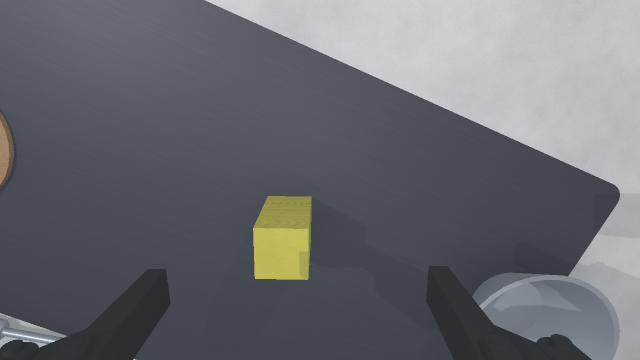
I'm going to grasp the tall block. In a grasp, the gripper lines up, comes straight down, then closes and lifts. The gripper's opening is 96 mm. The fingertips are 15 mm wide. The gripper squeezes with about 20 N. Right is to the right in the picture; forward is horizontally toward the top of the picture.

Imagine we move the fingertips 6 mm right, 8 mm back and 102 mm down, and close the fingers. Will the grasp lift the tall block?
No

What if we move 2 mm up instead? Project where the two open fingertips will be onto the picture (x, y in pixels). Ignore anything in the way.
[165, 291] and [429, 288]

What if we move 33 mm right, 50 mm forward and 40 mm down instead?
[266, 136] and [485, 133]
